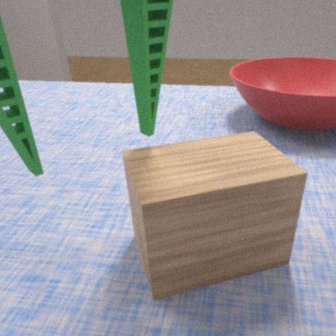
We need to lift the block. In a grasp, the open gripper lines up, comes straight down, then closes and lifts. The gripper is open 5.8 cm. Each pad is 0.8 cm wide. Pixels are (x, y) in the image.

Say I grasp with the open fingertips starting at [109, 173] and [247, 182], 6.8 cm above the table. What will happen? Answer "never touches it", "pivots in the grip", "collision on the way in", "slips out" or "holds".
never touches it
